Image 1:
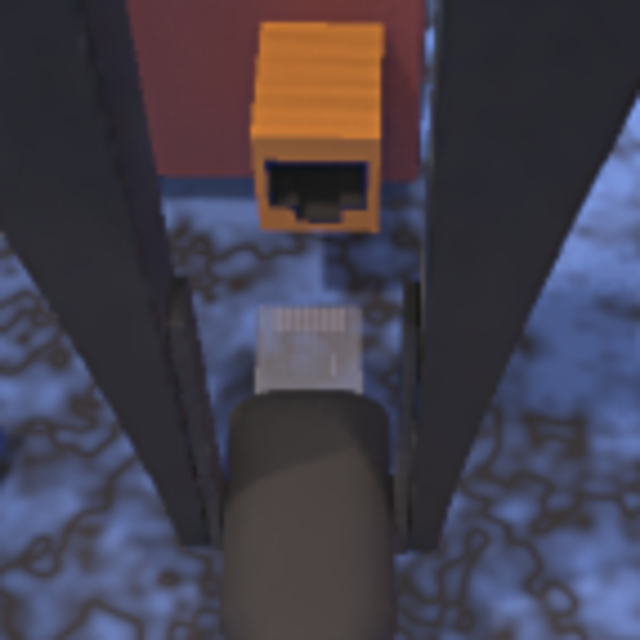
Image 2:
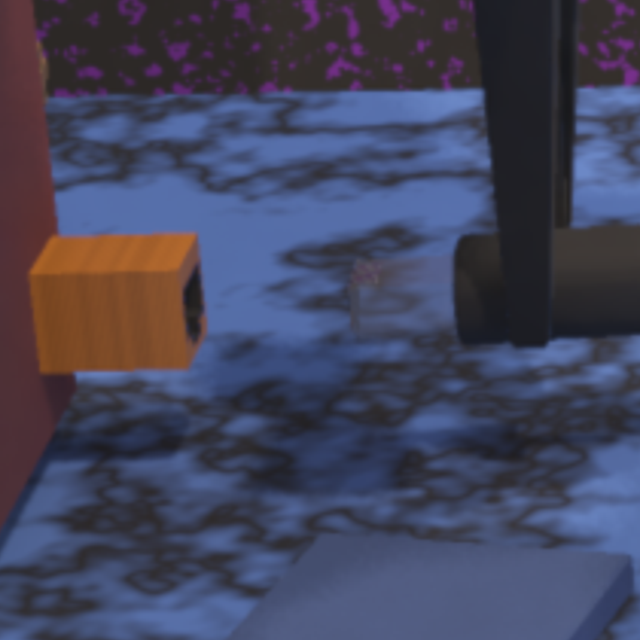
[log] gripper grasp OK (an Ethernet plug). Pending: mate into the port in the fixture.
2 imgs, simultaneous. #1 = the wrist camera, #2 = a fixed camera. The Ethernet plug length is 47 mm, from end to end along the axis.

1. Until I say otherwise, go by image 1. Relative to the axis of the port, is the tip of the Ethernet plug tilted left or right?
left
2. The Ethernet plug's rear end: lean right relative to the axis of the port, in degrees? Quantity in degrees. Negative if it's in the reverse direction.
2
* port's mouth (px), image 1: [317, 185]
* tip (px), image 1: [310, 326]
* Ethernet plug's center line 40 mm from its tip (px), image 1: [308, 622]
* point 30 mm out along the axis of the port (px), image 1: [306, 371]
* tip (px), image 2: [354, 296]
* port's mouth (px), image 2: [193, 300]
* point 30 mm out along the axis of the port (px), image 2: [401, 295]
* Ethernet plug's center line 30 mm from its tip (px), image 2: [565, 283]
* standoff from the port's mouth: 23.2 mm
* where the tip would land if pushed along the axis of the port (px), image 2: [193, 301]
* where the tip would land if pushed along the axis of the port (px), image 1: [317, 186]
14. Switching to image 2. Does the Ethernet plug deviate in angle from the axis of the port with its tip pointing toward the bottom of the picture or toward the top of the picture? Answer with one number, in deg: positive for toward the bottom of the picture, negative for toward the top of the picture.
2
